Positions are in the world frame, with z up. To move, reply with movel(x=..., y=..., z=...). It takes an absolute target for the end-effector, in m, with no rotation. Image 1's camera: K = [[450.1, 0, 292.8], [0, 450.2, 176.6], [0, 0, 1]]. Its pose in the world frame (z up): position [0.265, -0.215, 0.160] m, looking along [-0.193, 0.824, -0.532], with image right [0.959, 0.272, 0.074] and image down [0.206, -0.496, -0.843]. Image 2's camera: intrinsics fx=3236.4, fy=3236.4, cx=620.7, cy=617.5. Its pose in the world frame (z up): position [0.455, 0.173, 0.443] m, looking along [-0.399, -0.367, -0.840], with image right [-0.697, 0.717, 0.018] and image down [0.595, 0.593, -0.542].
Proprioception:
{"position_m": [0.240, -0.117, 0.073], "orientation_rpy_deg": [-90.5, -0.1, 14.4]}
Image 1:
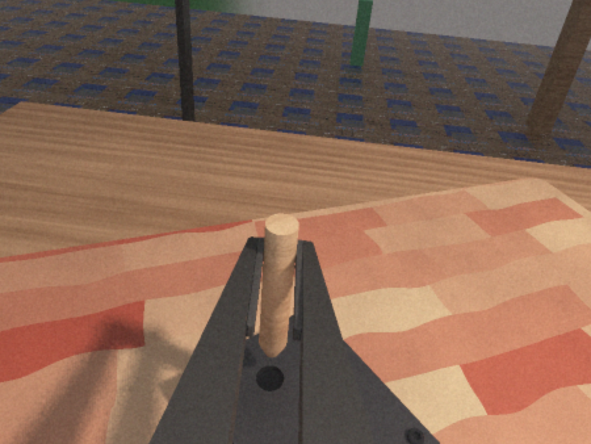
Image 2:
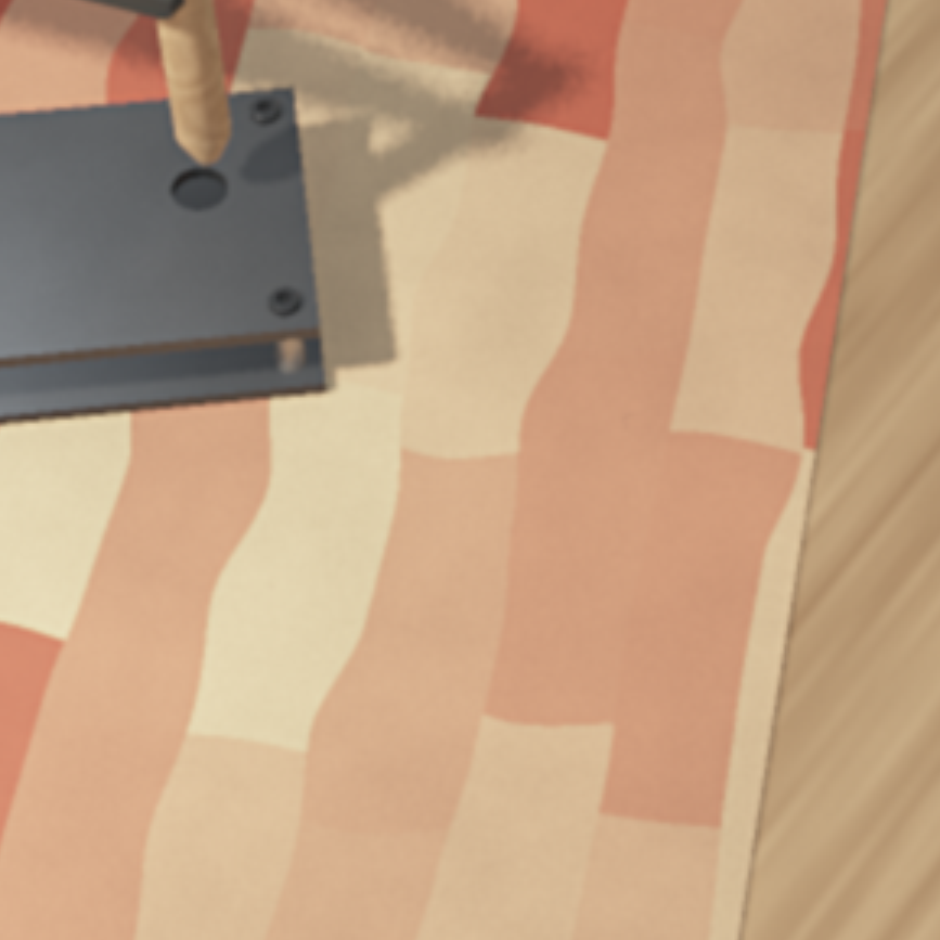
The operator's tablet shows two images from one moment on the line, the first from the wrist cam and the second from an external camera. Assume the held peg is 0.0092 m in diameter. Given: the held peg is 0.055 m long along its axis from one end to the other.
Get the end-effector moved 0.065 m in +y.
movel(x=0.240, y=-0.052, z=0.073)
